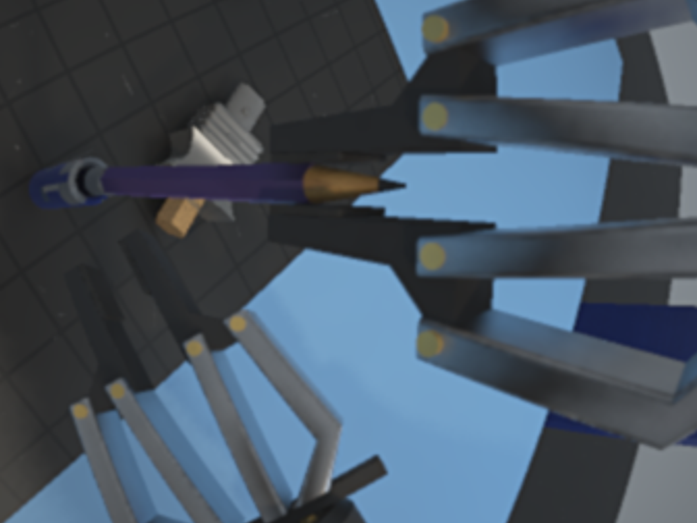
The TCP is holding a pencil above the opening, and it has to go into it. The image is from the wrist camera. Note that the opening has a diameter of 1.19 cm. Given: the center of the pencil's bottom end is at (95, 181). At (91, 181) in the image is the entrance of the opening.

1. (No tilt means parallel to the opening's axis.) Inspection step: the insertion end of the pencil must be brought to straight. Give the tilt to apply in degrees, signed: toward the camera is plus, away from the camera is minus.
-2°
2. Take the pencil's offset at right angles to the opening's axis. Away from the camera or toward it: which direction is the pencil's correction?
Toward the camera.
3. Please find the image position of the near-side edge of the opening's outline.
(76, 183)
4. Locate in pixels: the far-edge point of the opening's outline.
(105, 178)
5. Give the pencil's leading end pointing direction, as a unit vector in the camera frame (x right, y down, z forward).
[-0.70, -0.03, 0.71]
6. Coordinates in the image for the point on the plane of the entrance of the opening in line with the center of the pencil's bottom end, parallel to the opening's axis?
(95, 181)
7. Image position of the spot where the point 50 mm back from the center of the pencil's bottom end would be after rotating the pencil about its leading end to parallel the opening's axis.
(163, 169)
